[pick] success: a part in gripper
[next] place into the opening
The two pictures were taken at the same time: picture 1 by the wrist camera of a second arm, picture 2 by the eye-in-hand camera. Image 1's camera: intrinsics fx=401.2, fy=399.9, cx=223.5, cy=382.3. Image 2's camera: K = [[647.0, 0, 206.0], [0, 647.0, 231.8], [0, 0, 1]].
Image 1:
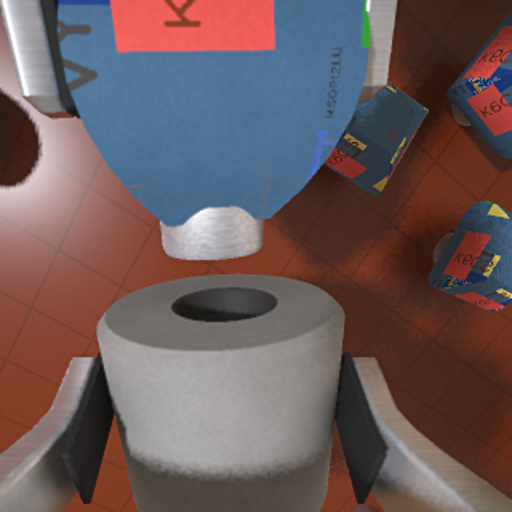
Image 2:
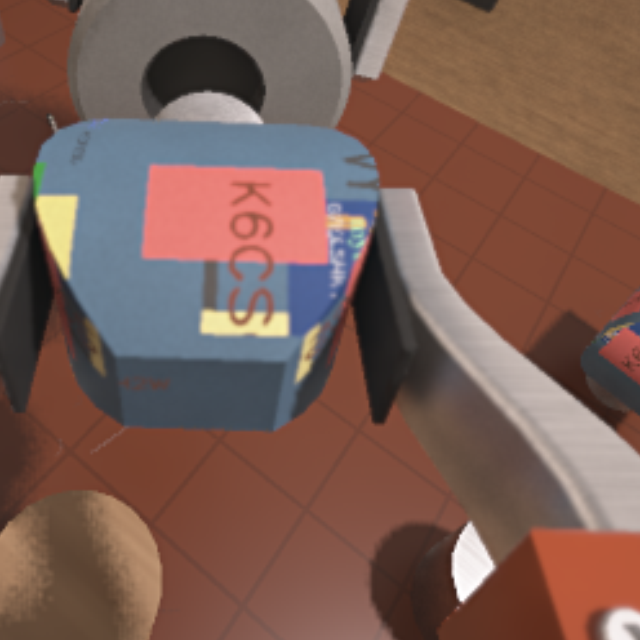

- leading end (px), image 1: (213, 248)
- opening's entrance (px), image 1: (224, 302)
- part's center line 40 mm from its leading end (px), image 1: (200, 12)
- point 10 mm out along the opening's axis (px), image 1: (222, 259)
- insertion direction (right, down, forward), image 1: [0.05, 0.87, 0.49]
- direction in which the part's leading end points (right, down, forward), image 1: [0.05, 0.86, 0.50]
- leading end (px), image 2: (208, 140)
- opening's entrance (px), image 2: (202, 92)
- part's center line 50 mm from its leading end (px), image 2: (200, 364)
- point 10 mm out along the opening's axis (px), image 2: (201, 122)
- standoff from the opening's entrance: 11.7 mm
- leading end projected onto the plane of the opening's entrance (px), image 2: (208, 105)
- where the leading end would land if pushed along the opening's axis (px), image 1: (216, 299)
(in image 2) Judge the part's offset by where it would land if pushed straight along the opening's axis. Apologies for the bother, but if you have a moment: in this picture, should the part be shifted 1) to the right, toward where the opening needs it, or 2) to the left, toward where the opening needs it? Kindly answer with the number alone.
2
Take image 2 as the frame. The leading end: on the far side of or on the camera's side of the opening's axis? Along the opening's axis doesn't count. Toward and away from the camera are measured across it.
far side
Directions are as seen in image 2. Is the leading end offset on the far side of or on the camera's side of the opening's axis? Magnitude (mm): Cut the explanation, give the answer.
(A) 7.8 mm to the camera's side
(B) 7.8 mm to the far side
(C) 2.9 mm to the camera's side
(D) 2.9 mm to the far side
D
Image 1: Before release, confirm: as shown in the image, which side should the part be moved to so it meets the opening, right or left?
Right
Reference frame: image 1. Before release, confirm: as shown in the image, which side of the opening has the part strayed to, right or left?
Left
